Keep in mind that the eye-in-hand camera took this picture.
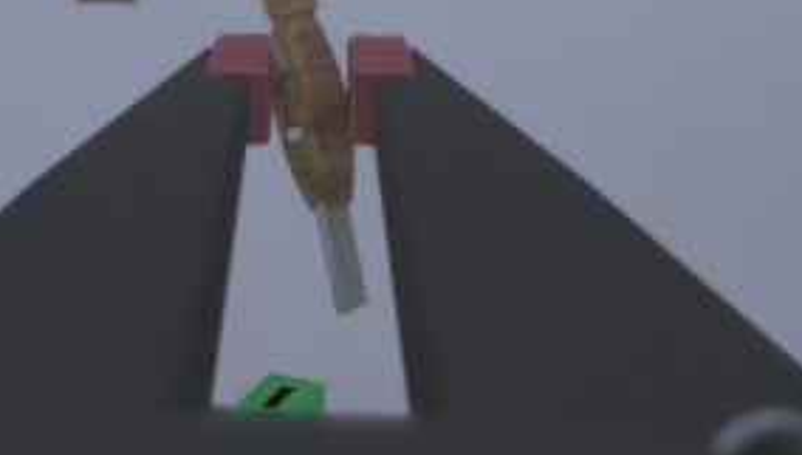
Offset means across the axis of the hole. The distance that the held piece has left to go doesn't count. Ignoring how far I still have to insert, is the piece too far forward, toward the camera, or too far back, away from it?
It's too far back.
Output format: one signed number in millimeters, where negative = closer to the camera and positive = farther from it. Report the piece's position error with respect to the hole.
1
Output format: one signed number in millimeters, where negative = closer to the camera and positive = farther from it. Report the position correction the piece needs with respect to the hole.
-1
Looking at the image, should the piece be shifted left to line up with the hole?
Yes
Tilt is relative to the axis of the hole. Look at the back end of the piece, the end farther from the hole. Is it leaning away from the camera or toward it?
Away
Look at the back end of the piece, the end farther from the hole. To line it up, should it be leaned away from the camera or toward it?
Toward it
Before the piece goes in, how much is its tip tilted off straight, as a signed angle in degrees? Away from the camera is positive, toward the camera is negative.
-13°
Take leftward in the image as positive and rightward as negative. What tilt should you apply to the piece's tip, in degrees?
12°
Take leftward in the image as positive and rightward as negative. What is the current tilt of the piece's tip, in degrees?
-12°
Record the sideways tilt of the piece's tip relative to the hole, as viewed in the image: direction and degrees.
Right, 12°
